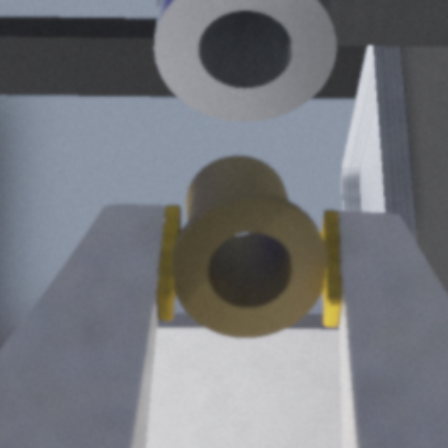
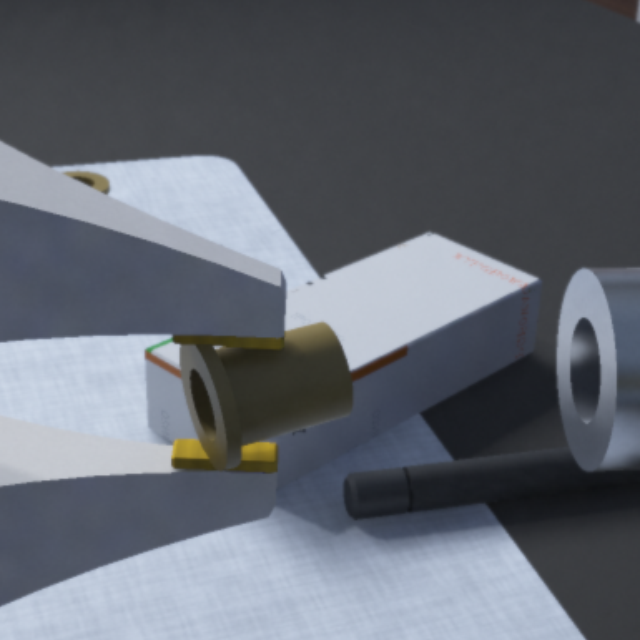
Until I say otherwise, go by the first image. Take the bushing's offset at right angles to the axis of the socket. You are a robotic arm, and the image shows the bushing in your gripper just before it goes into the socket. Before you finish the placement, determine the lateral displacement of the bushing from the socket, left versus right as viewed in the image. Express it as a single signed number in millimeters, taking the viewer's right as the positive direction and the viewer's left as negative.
-1.3 mm
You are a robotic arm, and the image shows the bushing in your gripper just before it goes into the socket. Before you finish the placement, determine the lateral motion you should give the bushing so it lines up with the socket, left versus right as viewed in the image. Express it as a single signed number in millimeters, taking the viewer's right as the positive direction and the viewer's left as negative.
+1.3 mm
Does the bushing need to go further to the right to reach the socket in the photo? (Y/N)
Y
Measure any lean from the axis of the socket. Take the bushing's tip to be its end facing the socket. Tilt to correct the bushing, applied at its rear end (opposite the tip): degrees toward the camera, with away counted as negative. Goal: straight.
-17°
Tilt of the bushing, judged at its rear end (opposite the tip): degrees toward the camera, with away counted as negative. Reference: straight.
17°
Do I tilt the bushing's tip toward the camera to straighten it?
Yes.
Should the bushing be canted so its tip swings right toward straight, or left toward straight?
Right
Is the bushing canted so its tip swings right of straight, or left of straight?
Left
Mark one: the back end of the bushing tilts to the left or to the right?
right
